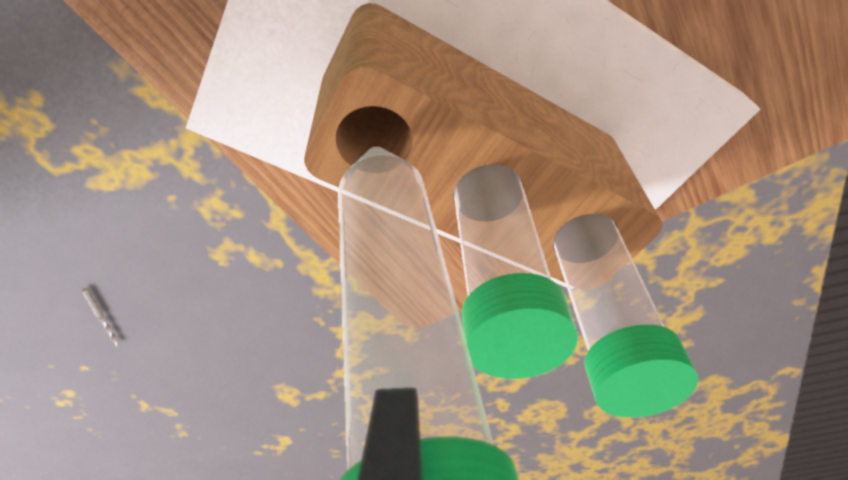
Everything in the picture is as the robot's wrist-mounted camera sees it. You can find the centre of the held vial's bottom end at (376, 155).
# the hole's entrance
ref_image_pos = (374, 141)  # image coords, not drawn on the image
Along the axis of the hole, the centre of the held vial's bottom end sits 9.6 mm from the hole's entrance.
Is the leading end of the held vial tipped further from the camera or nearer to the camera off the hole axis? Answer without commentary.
Further
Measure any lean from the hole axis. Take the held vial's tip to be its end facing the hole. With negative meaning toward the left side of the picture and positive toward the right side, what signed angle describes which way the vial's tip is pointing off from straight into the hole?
-5°
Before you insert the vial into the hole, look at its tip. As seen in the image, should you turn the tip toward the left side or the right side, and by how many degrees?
The right side, 5 degrees
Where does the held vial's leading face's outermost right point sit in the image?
(385, 155)
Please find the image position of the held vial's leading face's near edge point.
(376, 146)
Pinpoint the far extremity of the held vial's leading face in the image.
(375, 163)
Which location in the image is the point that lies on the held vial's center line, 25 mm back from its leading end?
(382, 194)
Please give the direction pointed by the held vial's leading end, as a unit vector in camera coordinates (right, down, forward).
[-0.14, -0.61, 0.78]
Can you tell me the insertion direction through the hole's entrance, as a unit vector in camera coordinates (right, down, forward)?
[-0.04, -0.66, 0.75]
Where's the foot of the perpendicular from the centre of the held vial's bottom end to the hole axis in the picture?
(373, 155)
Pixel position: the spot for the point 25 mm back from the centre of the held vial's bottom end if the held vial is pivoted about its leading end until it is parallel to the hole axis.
(374, 197)
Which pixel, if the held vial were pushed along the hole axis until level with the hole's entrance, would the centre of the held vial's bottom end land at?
(376, 141)
